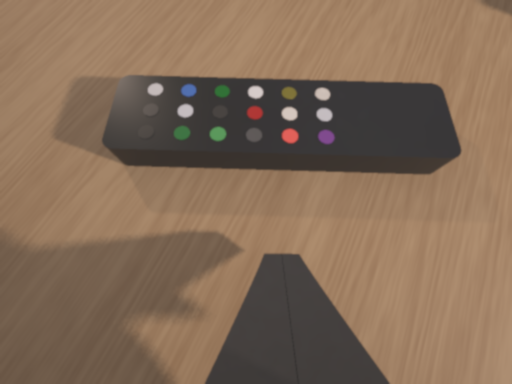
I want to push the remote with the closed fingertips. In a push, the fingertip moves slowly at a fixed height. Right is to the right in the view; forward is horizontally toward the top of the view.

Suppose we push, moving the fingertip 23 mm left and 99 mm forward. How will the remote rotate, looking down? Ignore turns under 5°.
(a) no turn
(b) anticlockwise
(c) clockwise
c
